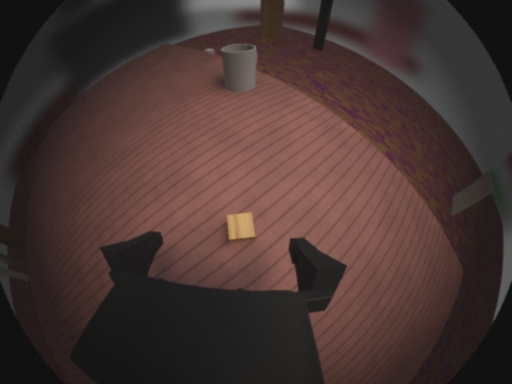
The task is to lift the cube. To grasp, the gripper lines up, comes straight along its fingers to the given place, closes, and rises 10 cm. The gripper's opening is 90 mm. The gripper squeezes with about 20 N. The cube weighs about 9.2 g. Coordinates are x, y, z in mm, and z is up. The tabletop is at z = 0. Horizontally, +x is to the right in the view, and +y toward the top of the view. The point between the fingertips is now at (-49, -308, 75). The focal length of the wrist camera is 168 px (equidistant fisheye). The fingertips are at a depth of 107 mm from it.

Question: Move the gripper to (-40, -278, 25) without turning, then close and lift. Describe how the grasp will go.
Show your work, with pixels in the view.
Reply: Open fingertips: (197, 218) and (285, 220)
Their height above the table: 25 mm
Way in: clear.
The fingers overlap it by 4 mm from their tips.
Width at the pads: 25 mm
Once gripped, the pads press on it about 10° from head-on.
Weight: about 9.2 g
Center of mass: (241, 228)
The pads can hold that.
Answer: It's held firmly, and lifts cleanly.
